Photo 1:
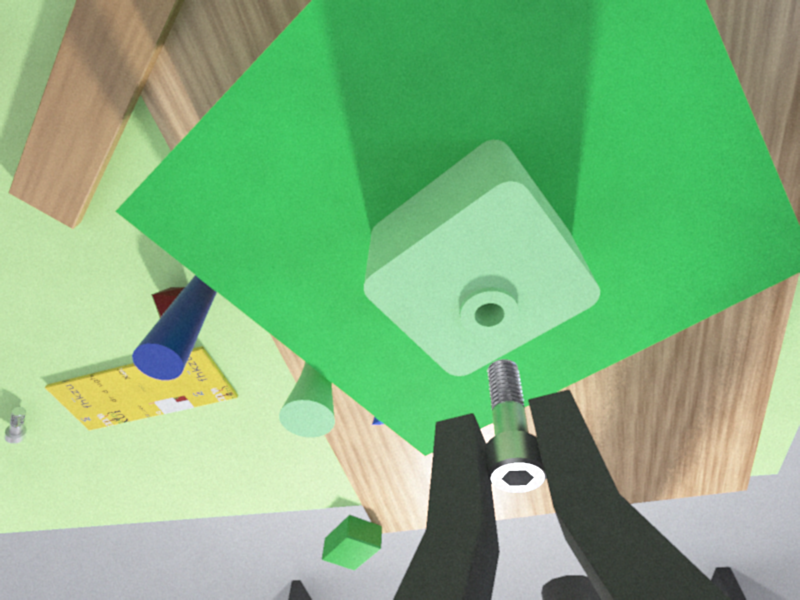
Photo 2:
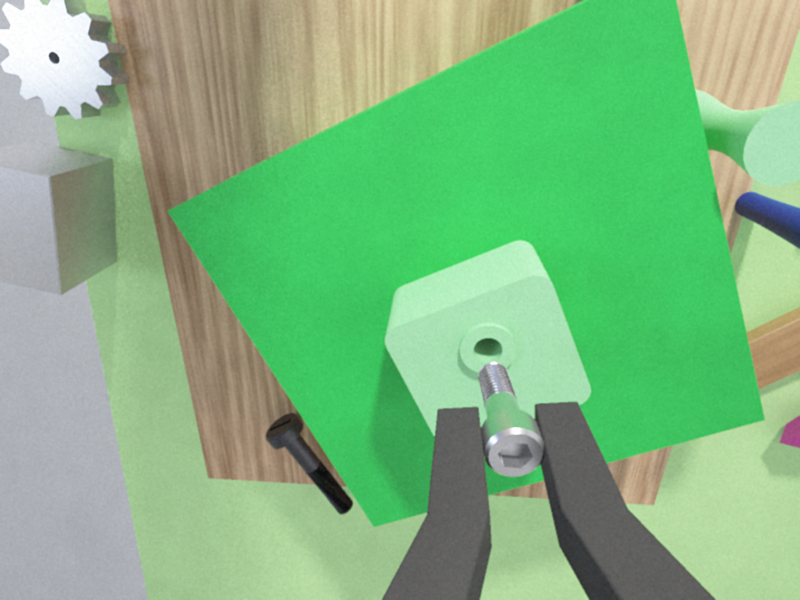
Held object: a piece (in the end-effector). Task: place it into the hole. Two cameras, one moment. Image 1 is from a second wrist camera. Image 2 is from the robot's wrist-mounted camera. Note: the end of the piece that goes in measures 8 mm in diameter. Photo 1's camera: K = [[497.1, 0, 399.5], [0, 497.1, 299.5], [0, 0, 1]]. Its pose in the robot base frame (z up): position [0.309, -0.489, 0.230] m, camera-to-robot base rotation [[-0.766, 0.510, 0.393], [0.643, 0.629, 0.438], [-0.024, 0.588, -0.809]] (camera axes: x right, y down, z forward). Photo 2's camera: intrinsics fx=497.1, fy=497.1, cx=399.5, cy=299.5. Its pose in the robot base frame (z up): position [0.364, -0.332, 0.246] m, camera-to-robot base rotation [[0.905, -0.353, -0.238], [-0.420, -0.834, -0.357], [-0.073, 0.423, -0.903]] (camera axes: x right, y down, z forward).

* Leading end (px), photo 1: [502, 368]
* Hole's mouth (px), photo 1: [489, 315]
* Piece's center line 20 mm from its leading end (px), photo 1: [511, 433]
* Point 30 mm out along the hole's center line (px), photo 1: [505, 393]
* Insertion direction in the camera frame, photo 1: [0.02, -0.59, 0.81]
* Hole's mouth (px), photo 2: [487, 350]
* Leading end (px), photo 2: [492, 374]
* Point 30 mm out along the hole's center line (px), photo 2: [498, 414]
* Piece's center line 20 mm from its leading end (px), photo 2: [506, 421]
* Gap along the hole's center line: 18.3 mm
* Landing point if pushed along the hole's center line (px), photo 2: [486, 339]
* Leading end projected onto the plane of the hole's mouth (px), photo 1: [493, 324]

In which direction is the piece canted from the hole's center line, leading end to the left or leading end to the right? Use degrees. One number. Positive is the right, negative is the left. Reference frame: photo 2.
-3

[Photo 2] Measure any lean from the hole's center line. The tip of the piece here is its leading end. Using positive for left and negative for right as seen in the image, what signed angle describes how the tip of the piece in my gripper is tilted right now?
3°

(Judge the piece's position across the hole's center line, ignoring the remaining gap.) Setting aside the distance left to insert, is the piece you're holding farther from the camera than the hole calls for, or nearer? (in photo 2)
Nearer
